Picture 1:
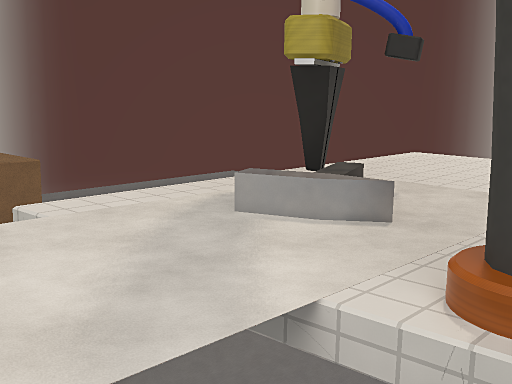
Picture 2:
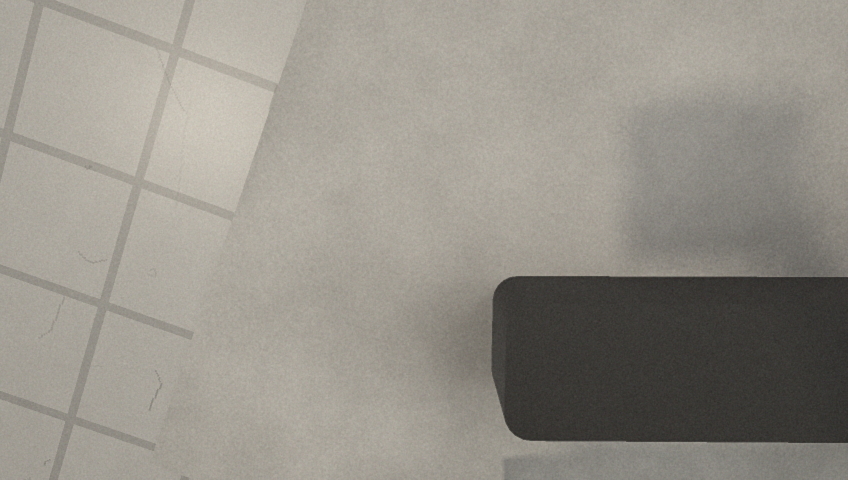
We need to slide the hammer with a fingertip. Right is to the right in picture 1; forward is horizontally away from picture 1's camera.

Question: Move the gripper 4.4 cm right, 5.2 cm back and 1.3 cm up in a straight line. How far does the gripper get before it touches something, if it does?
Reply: About 1.9 cm
